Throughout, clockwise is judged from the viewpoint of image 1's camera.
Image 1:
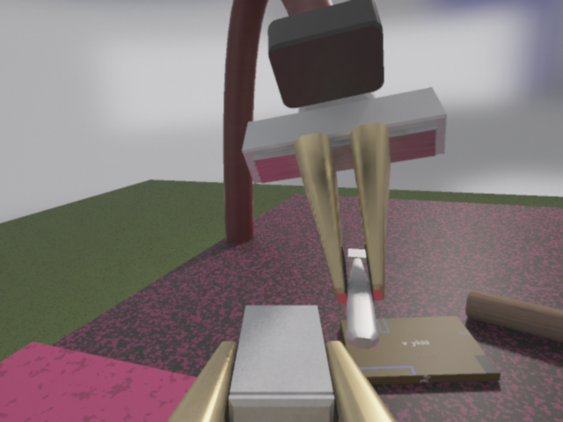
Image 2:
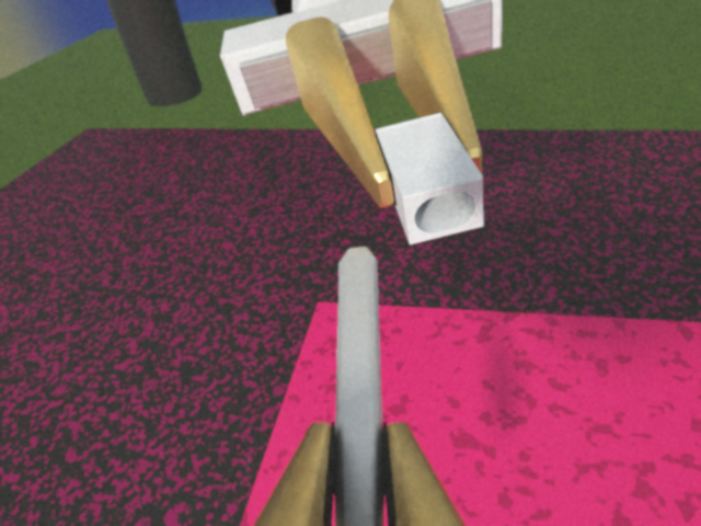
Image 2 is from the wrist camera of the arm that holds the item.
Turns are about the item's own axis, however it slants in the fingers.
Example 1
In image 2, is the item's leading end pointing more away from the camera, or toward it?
Away
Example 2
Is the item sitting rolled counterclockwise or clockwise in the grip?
Clockwise
